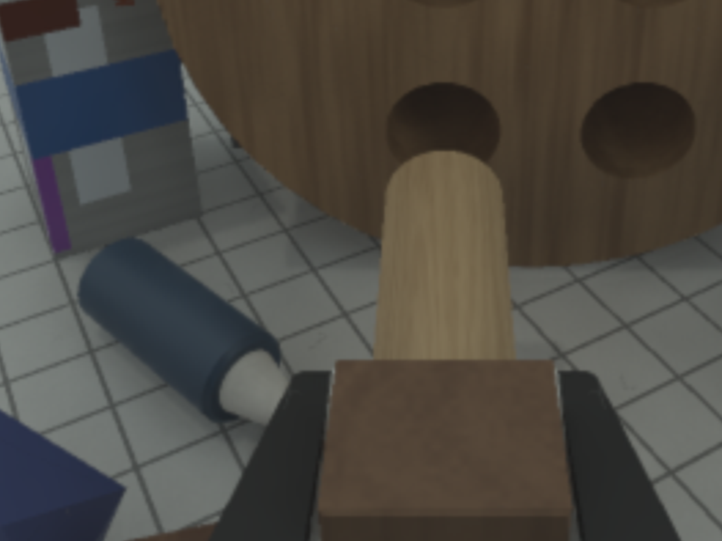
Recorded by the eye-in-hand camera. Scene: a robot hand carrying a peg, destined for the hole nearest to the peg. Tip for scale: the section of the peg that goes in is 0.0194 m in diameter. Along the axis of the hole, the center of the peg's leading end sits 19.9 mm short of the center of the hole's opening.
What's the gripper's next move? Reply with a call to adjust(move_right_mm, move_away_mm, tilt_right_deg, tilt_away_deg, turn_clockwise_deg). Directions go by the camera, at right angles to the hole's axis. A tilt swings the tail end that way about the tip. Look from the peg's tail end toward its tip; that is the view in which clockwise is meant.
adjust(-0.2, -0.3, 0, 0, 0)
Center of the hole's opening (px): (443, 132)
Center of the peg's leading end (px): (444, 199)
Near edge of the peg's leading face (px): (444, 150)
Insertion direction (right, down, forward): [0.00, -0.49, 0.87]
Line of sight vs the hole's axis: 33 degrees
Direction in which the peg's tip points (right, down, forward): [0.00, -0.49, 0.87]
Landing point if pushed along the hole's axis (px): (444, 133)
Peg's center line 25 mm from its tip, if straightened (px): (444, 304)
